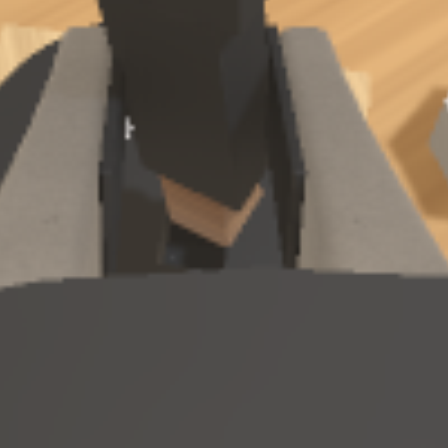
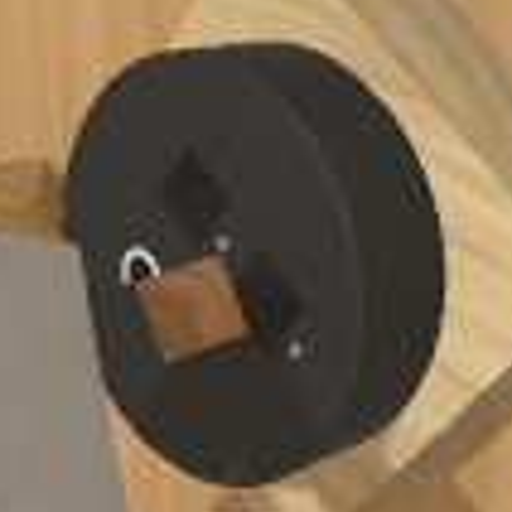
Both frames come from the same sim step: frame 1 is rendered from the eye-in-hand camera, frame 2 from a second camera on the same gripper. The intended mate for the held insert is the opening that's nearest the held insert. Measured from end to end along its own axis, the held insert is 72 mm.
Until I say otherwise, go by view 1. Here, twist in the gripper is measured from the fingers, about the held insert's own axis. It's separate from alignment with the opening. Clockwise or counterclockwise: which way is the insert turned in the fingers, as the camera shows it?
clockwise

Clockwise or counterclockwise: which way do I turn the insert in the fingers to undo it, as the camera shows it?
counterclockwise

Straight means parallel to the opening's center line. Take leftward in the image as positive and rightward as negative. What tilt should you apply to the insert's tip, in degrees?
7°

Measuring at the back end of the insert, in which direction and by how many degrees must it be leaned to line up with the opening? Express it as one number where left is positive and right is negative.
-7°

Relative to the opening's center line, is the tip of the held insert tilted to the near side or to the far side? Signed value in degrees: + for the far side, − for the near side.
-1

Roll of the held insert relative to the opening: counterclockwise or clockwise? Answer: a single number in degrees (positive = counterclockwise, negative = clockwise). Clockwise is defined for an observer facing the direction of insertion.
-22
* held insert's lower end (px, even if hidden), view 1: (216, 209)
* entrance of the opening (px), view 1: (194, 237)
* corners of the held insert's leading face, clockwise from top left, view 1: (205, 172), (259, 197), (228, 247), (173, 220)
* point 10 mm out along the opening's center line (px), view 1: (196, 209)
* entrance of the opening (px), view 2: (263, 300)
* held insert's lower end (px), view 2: (213, 302)
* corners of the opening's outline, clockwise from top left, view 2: (260, 243), (305, 307), (266, 355), (224, 293)
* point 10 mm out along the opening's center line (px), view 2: (205, 317)
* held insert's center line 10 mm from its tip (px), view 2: (145, 325)
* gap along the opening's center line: 10.3 mm
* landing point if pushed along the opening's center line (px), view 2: (273, 284)
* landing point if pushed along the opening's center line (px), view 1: (213, 239)
